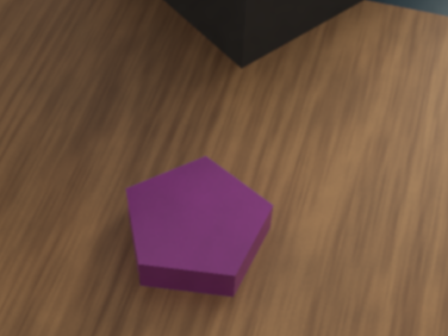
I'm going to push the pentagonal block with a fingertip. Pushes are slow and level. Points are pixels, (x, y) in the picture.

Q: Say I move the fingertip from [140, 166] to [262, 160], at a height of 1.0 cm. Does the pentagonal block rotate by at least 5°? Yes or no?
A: Yes
